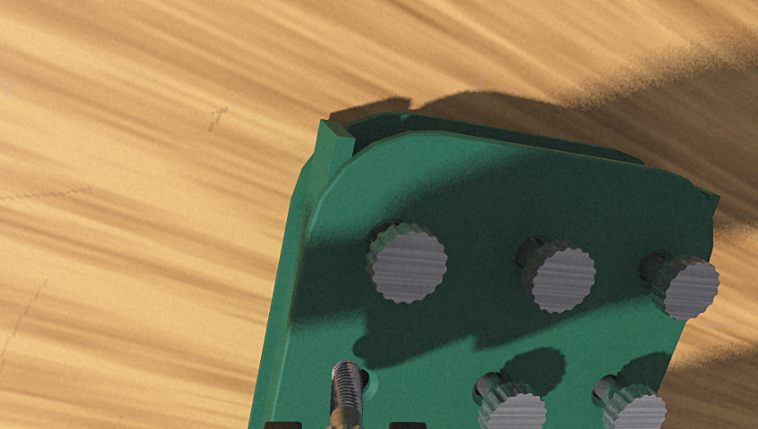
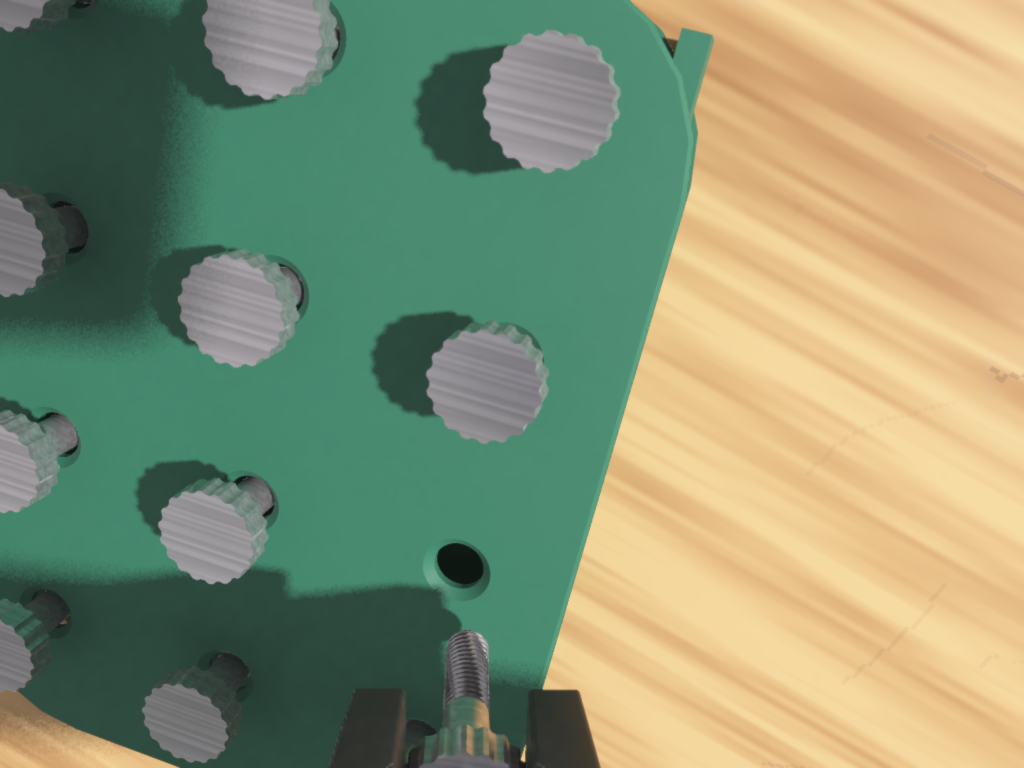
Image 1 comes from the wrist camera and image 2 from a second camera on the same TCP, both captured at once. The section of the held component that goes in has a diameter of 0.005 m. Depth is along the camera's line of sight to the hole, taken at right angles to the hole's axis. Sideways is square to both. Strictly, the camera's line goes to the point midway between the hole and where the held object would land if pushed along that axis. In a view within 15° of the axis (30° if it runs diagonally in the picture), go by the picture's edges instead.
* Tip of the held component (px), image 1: [347, 372]
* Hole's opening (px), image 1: [355, 386]
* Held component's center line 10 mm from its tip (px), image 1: [346, 411]
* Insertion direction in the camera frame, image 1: [-0.29, -0.35, 0.89]
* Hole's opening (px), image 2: [456, 570]
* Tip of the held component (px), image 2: [467, 646]
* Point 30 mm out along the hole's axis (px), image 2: [363, 736]
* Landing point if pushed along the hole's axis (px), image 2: [478, 623]
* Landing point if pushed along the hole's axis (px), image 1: [339, 355]
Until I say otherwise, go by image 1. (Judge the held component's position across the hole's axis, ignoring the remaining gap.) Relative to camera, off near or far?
Near
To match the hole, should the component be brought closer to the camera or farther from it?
Farther
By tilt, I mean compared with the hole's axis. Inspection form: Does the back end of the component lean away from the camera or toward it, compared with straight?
The back end leans 6° toward the camera.
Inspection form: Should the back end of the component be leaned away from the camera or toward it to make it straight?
The back end should be leaned 6° away from the camera.
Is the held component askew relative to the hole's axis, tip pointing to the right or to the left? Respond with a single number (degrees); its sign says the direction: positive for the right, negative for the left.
14
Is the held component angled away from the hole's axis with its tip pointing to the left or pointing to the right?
Right
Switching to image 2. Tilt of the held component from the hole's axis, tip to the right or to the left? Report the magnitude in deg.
Left, 14°
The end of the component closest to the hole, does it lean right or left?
It leans left.
